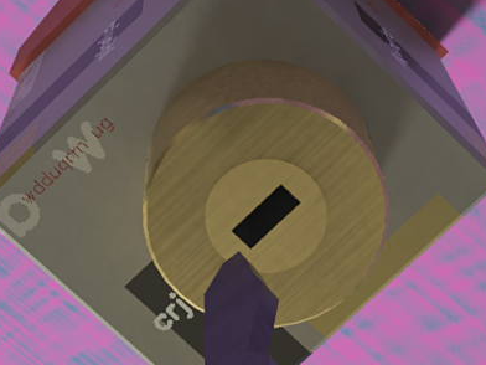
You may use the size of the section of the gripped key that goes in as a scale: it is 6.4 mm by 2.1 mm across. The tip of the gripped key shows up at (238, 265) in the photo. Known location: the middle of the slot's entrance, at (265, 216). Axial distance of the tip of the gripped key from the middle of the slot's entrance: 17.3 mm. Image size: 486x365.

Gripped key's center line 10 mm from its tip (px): (242, 321)
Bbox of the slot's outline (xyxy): [230, 183, 301, 249]
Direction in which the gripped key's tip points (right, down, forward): [0.00, -0.22, 0.98]
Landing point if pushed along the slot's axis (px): (233, 187)
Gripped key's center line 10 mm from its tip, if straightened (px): (242, 321)
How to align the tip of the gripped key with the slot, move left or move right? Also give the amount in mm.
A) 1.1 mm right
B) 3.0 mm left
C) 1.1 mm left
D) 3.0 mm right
D
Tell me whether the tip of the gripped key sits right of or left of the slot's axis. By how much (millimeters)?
Left, 3.0 mm
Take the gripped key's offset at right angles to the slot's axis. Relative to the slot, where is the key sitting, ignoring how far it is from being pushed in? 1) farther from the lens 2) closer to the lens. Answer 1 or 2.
2
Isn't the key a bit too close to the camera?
Yes
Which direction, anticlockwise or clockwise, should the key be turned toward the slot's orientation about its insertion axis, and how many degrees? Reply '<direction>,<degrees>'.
anticlockwise,5
